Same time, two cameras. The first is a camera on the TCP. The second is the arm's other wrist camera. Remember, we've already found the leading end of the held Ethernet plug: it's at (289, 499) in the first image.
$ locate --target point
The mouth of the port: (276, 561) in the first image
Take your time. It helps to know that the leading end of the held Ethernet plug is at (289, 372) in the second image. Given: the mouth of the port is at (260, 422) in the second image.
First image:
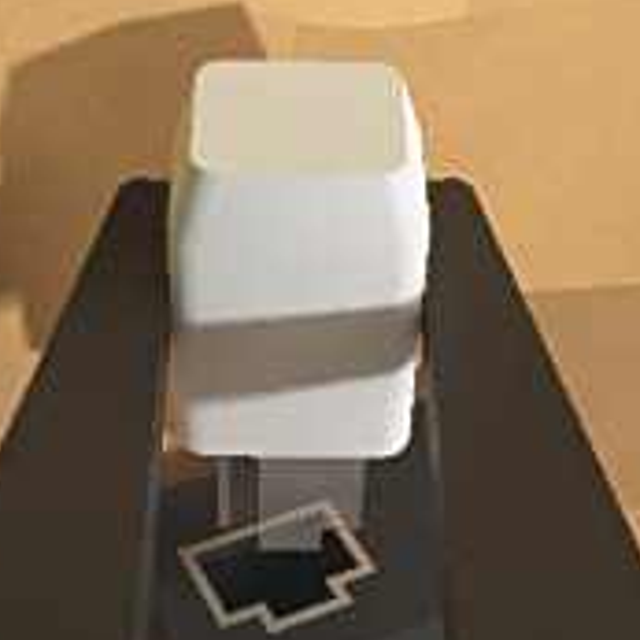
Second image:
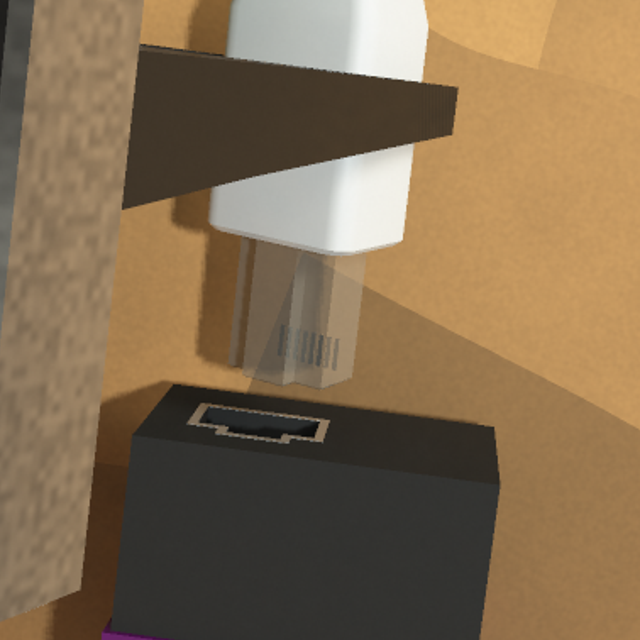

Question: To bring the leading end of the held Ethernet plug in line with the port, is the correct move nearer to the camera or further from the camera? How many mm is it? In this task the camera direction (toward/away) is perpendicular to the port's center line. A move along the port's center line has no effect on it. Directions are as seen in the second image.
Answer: nearer, 2.0 mm

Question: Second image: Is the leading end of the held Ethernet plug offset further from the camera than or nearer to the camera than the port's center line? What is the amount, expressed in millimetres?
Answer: further, 2.0 mm
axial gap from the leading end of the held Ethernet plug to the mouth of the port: 5.2 mm

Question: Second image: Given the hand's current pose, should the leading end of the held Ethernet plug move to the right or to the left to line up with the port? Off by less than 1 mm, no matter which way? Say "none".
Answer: left

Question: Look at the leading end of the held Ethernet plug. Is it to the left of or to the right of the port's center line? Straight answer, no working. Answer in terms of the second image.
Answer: right
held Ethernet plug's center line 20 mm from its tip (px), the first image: (293, 349)

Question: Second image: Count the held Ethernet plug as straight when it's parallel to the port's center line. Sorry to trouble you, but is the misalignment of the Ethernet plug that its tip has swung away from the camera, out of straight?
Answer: Yes

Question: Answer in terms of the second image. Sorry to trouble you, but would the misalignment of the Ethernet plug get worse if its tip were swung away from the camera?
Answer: Yes

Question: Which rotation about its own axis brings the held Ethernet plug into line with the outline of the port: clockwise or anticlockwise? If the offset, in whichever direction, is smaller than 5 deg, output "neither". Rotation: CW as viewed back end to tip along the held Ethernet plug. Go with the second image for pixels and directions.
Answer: anticlockwise
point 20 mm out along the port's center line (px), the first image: (274, 414)
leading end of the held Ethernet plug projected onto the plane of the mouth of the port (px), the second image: (284, 420)
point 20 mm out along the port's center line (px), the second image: (282, 236)
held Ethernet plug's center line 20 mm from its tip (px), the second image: (310, 189)
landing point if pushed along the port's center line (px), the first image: (289, 534)
